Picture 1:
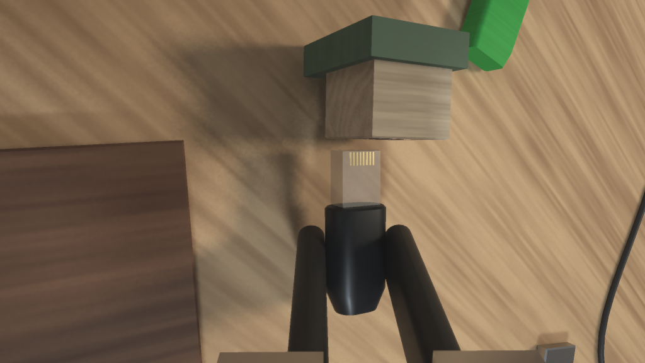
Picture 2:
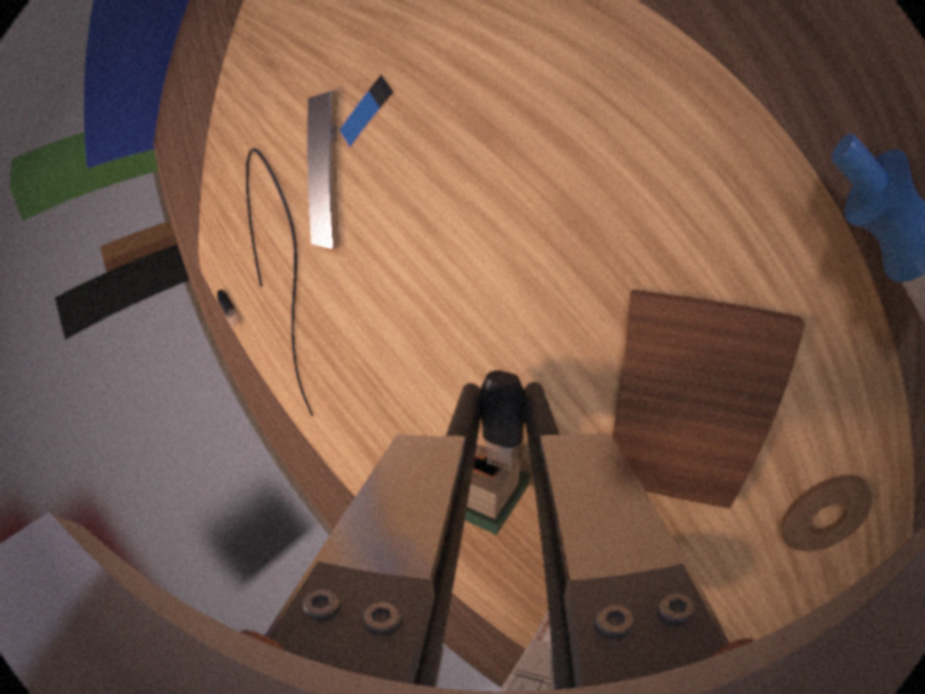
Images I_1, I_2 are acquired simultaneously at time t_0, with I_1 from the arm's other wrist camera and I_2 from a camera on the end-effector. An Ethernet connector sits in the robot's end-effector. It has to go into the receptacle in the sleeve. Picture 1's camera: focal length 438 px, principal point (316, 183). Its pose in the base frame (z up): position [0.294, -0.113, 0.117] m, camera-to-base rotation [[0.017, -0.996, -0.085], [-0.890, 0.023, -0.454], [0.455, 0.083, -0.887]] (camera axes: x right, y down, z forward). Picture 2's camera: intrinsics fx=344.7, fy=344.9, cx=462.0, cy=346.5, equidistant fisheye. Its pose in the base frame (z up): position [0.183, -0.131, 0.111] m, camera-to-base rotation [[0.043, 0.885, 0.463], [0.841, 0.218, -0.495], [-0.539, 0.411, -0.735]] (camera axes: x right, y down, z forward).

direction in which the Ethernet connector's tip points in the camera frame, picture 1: [-0.01, -1.00, -0.10]
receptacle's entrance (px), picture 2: (484, 466)
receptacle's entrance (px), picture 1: (384, 139)
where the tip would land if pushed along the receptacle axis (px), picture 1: (355, 138)
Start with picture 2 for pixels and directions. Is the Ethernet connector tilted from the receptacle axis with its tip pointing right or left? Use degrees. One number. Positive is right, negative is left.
2
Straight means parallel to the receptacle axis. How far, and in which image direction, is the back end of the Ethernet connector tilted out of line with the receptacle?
2° to the left
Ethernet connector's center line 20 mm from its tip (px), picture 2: (502, 428)
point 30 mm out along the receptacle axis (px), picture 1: (381, 249)
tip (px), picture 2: (502, 462)
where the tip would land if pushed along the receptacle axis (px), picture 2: (502, 467)
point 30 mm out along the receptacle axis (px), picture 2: (484, 414)
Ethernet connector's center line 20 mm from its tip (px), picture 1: (355, 223)
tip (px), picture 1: (355, 149)
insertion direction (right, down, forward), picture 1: [0.02, -1.00, -0.08]
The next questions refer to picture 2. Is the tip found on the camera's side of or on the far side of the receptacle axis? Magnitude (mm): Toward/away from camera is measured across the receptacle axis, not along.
0.4 mm to the camera's side
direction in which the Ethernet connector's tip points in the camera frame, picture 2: [0.07, 0.89, 0.45]
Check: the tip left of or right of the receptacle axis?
right
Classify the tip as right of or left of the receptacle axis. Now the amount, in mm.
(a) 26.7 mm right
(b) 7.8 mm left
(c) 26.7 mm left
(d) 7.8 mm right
d
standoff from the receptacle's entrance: 3.0 mm
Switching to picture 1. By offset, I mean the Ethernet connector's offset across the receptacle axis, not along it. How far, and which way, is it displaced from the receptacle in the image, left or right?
7.7 mm left
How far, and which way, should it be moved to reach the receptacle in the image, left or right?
7.7 mm right
